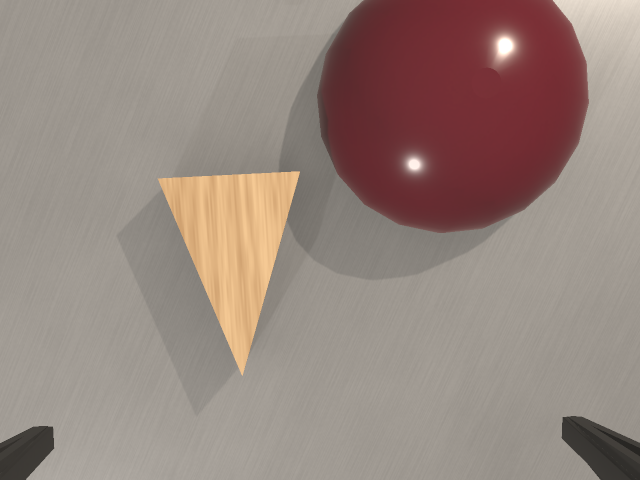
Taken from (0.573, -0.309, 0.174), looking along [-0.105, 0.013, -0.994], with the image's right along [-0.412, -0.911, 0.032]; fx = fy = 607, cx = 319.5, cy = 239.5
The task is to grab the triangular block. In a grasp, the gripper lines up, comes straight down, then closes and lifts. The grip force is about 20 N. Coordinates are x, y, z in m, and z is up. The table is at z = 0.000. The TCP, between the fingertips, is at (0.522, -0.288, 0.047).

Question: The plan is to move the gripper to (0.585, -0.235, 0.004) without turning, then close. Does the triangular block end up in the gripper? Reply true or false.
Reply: false
